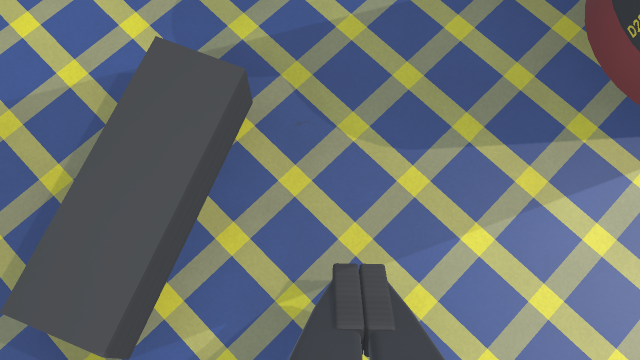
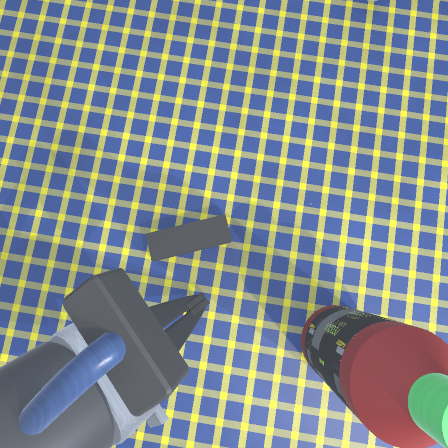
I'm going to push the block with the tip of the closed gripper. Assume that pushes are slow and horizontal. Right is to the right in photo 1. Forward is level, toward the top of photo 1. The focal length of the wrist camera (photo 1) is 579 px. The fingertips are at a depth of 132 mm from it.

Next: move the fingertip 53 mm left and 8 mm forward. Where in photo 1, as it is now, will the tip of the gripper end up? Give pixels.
(126, 241)

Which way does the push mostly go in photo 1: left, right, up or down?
left

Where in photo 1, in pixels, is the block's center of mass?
(142, 193)

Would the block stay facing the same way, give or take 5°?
No.
